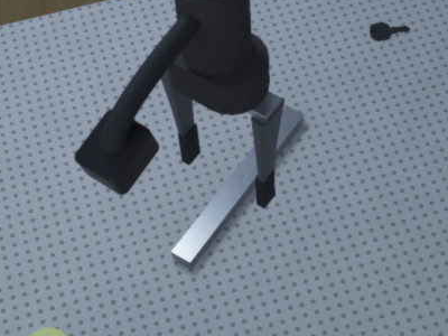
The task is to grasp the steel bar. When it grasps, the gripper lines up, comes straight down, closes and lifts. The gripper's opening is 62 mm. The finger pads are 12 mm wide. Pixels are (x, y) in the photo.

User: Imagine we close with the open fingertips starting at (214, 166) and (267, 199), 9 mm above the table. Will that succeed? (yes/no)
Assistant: yes
